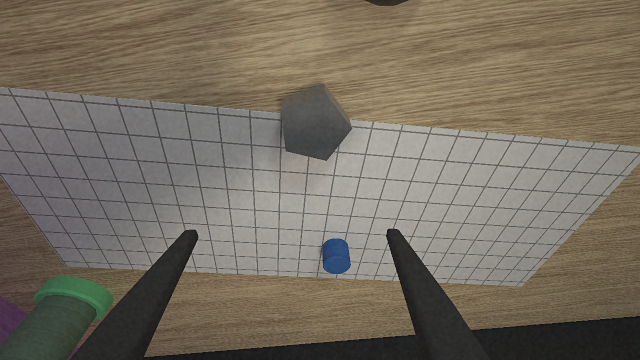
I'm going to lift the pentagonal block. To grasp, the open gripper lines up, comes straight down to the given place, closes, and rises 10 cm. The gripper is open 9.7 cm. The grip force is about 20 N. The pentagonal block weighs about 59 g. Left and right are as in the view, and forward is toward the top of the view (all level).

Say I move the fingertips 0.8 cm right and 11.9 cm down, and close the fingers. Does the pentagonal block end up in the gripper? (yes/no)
yes

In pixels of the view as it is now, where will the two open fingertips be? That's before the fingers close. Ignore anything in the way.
(254, 133) and (364, 133)
